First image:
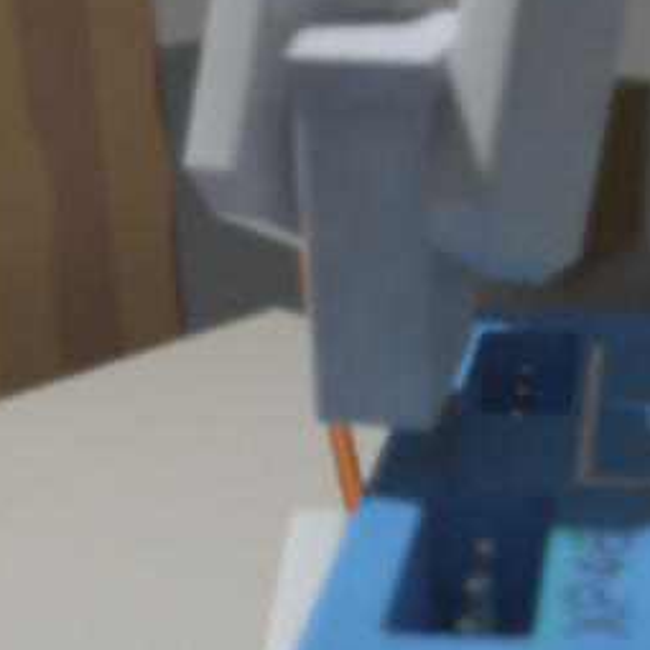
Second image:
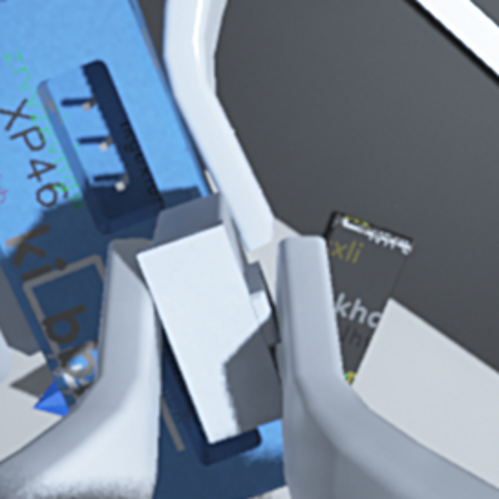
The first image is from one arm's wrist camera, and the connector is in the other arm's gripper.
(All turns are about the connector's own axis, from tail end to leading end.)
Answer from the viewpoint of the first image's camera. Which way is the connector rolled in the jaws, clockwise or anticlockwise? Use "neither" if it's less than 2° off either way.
anticlockwise
